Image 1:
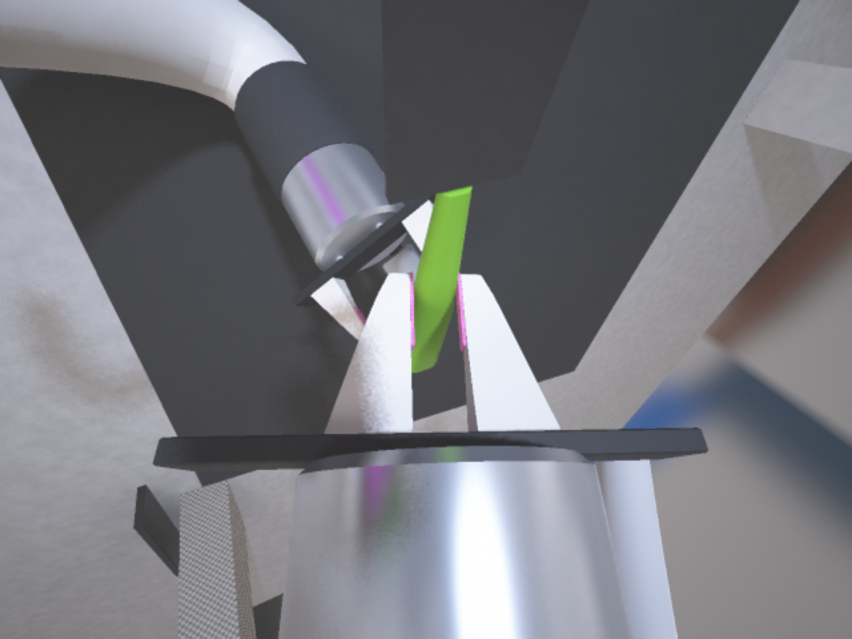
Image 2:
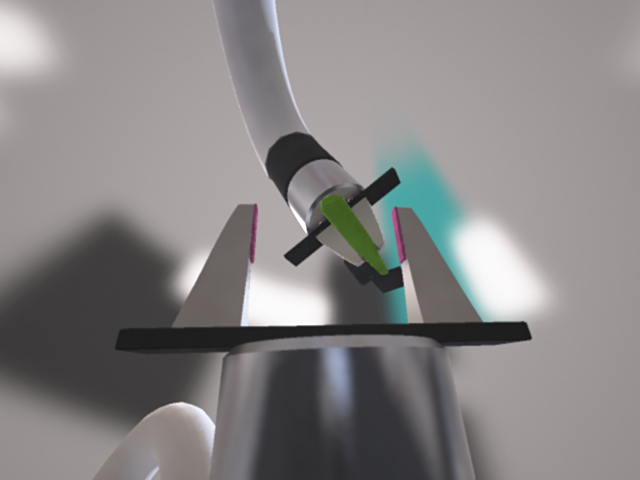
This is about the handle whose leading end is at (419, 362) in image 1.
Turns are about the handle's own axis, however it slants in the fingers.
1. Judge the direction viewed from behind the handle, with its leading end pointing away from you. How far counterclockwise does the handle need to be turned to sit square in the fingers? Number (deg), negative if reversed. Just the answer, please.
-20
